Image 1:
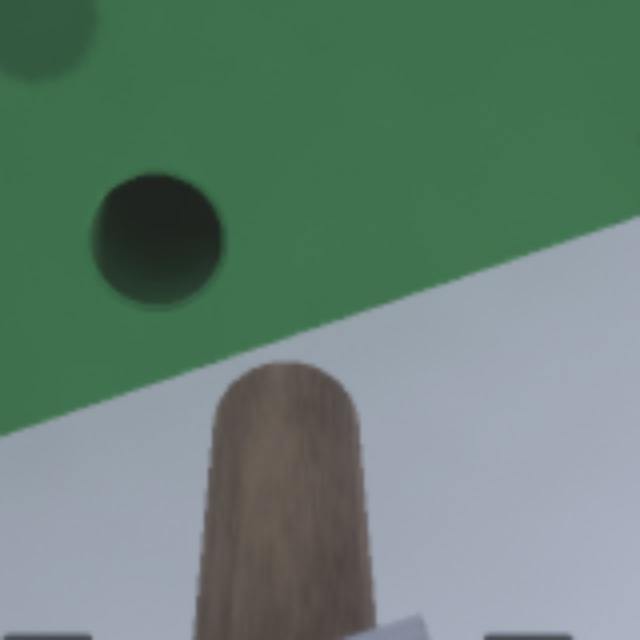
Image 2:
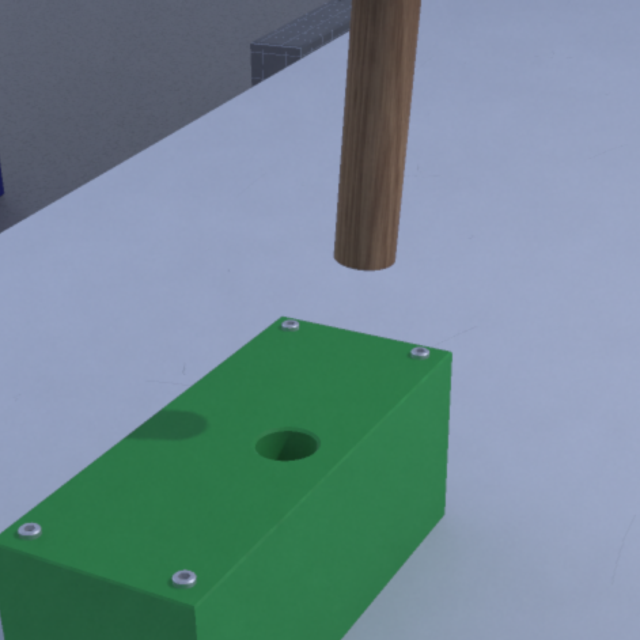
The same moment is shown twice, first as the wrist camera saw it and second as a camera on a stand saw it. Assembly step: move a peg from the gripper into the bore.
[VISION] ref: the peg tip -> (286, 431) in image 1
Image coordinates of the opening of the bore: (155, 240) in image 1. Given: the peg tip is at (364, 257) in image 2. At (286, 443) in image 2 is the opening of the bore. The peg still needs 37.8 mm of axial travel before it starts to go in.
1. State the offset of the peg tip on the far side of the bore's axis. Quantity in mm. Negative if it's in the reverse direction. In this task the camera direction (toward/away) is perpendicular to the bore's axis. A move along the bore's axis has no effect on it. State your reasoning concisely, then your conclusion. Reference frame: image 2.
Tip at (364, 257), bore at (286, 443)
Gap along the axis ≈ 37.8 mm
Pushed straight in, it lands at (363, 435)
Its miss has a component of 7.1 px farther from the camera
Scale that way ≈ 2.47 px/mm
Offset = 7.1 / 2.47 = 2.9 mm
Answer: 2.9

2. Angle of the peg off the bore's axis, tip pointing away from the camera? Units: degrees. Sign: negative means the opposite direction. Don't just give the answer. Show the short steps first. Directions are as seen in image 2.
If it were straight, the peg would be seen about 68° from end-on
It's seen about 66° from end-on
Its rear end leans 68 - 66 = 2° closer to the camera, so its tip points farther from the camera
Answer: 2

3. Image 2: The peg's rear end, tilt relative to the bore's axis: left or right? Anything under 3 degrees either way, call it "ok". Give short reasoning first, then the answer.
Tip at (364, 257)
30 mm back along its center line: (378, 96)
If it were straight, that would be at (365, 93)
The difference has a component of 12.4 px right
At about 5.79 px/mm, that's 12.4 / 5.79 = 2.1 mm
Its rear end leans asin(2.1 / 30) = 4° that way, so its tip points left
Answer: right

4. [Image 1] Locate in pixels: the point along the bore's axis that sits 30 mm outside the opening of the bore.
(124, 307)

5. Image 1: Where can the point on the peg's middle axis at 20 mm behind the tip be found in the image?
(285, 525)

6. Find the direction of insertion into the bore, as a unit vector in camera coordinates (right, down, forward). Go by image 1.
[0.03, -0.21, 0.98]

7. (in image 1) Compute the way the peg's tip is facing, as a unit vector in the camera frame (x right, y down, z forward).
[0.00, -0.28, 0.96]

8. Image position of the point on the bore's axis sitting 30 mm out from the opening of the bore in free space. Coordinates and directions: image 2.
(282, 304)

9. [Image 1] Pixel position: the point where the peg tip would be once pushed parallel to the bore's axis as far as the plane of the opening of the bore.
(297, 327)

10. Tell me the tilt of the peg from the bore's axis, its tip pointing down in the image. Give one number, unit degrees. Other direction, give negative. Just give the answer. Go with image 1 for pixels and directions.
-4

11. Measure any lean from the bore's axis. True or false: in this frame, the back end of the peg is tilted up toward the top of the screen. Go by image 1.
False
